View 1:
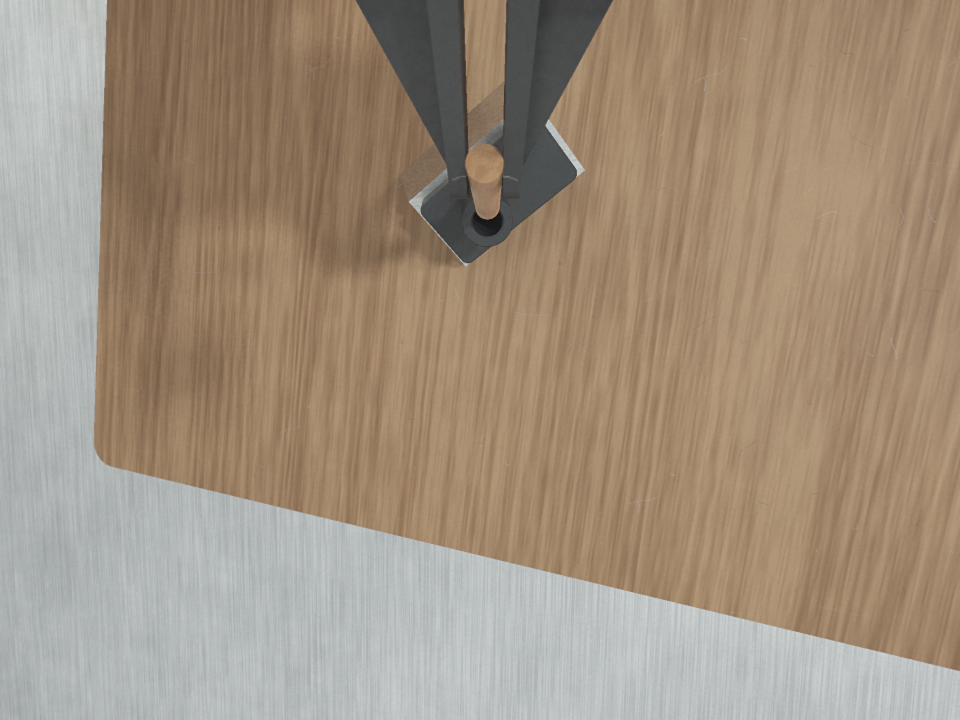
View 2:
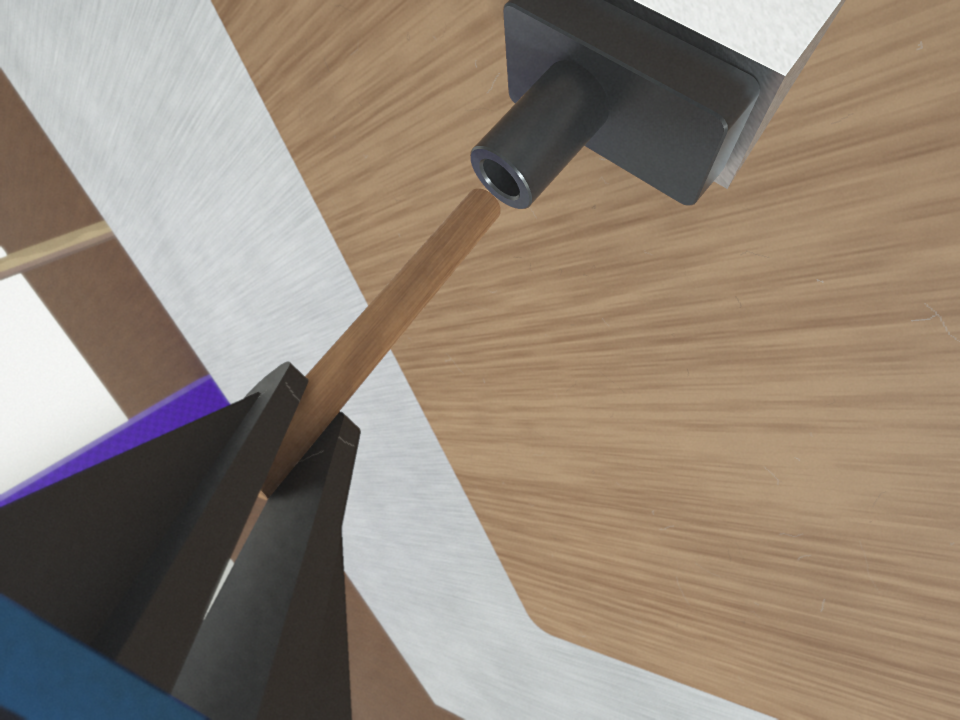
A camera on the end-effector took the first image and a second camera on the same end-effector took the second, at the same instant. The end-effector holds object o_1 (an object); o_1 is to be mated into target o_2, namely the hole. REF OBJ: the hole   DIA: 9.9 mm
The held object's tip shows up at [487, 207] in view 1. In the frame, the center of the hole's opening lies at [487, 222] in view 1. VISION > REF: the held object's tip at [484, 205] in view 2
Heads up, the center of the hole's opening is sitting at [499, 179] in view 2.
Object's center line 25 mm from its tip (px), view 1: [486, 195]
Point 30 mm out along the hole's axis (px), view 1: [492, 250]
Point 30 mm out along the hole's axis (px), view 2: [403, 283]
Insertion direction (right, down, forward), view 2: [0.64, -0.74, 0.19]
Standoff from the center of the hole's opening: 9.2 mm
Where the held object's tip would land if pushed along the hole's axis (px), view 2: [513, 172]
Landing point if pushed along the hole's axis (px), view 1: [486, 200]
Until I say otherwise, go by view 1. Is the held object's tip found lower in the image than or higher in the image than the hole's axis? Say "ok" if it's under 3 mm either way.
Higher
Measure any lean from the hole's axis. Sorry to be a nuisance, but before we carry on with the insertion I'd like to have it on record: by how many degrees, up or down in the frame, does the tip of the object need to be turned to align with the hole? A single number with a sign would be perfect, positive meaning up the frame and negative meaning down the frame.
+20°
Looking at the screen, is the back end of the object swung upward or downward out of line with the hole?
upward
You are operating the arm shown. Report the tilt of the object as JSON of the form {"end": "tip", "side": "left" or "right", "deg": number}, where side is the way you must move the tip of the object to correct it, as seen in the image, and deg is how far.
{"end": "tip", "side": "left", "deg": 3}
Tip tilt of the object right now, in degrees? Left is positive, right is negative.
-3°
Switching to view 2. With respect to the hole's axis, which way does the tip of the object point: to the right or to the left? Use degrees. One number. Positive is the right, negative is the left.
-1
